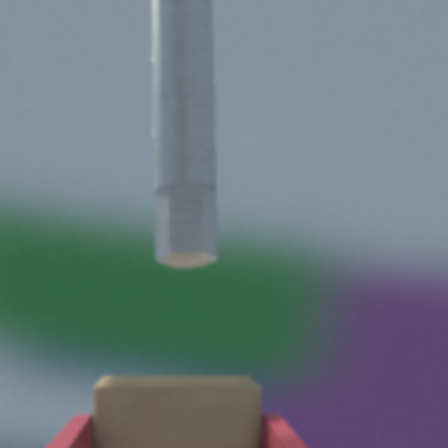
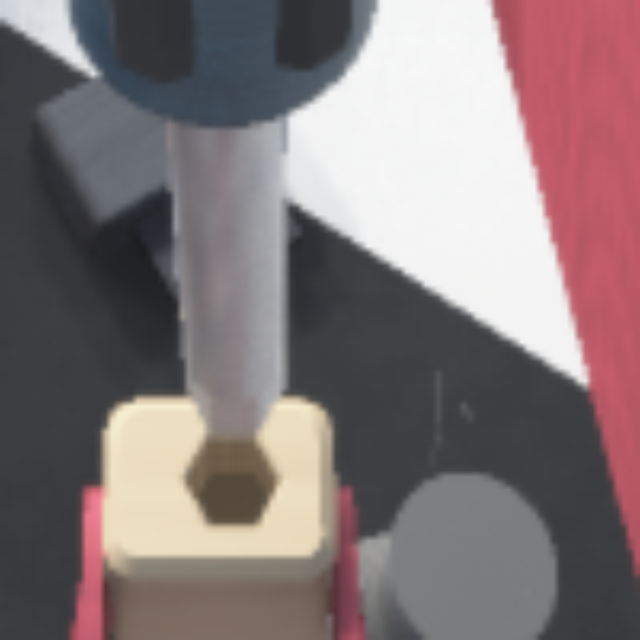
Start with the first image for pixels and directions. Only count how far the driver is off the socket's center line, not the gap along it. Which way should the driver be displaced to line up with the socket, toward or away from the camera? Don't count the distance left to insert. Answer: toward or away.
toward
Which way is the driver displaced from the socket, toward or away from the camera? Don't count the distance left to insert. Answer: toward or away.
away
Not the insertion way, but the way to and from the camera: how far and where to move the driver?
2 mm closer to the camera
